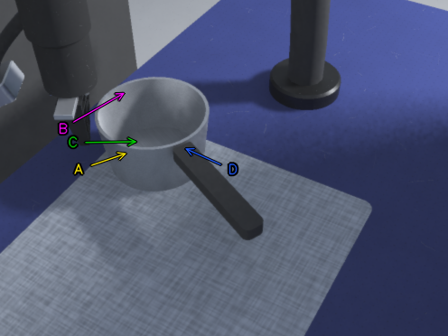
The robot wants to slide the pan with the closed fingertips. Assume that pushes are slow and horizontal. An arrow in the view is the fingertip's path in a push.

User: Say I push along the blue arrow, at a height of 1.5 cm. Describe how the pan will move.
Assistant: It slides, and turns counterclockwise by about 25° (seen from above).
